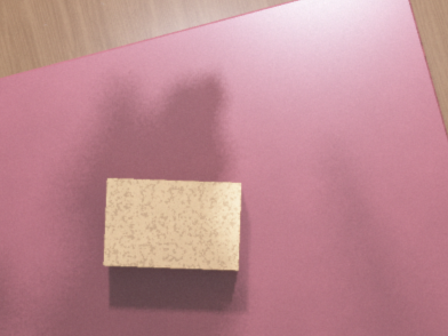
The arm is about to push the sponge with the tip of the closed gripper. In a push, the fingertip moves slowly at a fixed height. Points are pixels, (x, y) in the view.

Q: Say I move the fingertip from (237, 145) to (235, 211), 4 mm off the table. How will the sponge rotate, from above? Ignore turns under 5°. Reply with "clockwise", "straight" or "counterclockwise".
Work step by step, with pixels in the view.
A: In the view, it goes mostly down.
The center of mass is at (173, 225).
The push's line passes right of the center of mass.
Pushing down, right of the center of mass, turns it clockwise.
Answer: clockwise
